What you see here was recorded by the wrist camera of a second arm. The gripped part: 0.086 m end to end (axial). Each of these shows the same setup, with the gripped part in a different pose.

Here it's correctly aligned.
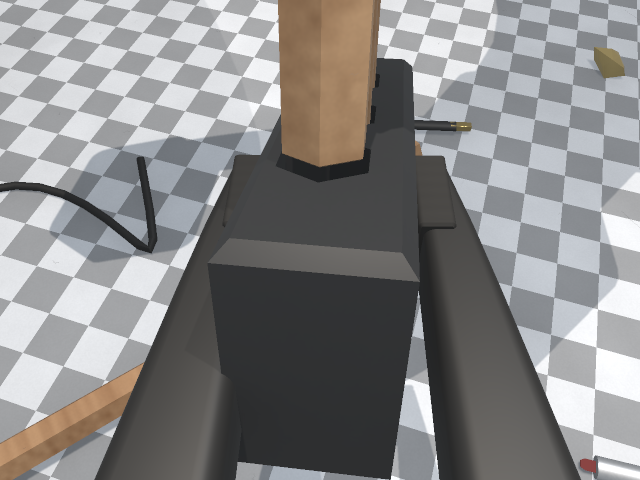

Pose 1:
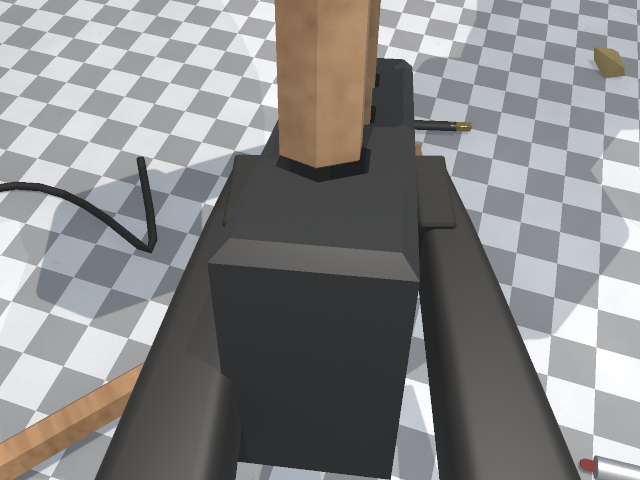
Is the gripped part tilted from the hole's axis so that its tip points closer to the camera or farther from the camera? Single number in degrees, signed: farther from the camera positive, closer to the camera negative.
0

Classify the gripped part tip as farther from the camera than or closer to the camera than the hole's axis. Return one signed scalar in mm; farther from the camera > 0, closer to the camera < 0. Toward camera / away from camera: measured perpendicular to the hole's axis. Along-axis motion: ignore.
0.8

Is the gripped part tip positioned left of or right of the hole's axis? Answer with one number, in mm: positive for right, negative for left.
-0.5

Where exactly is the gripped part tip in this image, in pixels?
[322, 149]

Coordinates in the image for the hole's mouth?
[324, 157]

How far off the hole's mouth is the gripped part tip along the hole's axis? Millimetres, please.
1.1 mm

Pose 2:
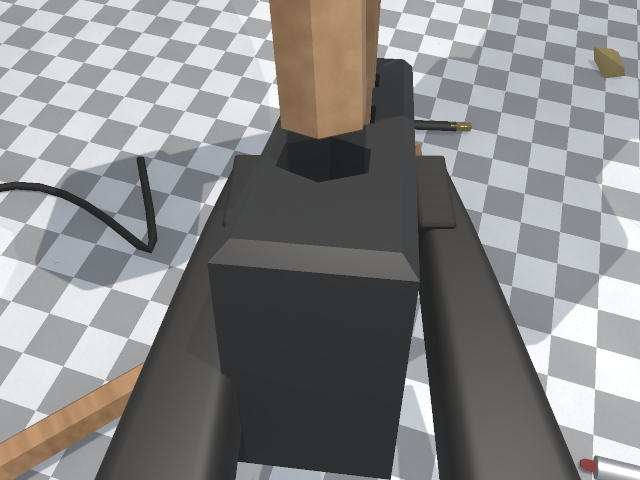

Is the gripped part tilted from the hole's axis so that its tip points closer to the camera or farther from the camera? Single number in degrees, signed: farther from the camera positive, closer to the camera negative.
0

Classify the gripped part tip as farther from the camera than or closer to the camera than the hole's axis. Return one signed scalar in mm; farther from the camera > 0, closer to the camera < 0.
1.8

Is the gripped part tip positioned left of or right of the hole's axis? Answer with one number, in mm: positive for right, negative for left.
-0.1

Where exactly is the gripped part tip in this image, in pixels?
[325, 121]

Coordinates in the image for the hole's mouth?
[324, 157]

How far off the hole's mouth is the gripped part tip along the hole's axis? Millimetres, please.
5.4 mm

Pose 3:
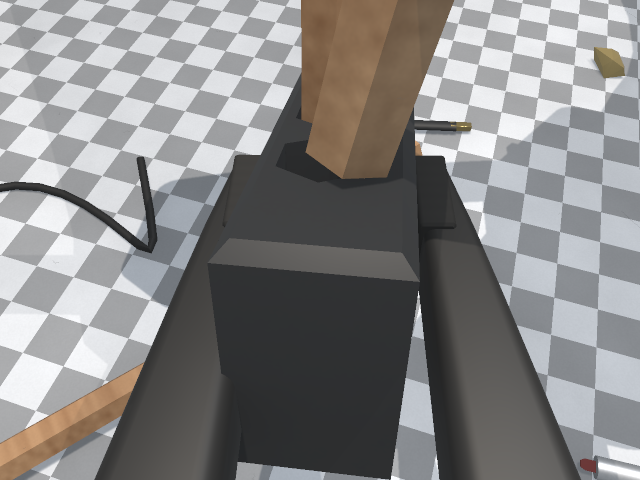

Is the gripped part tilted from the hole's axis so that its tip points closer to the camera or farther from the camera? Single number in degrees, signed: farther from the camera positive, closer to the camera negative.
9

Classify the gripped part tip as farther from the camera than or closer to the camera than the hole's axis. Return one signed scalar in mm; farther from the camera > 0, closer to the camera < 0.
-3.7

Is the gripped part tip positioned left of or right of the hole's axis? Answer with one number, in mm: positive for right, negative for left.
3.8

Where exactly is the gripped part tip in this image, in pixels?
[349, 153]

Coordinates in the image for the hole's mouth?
[324, 157]

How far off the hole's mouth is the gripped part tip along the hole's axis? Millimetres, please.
2.7 mm
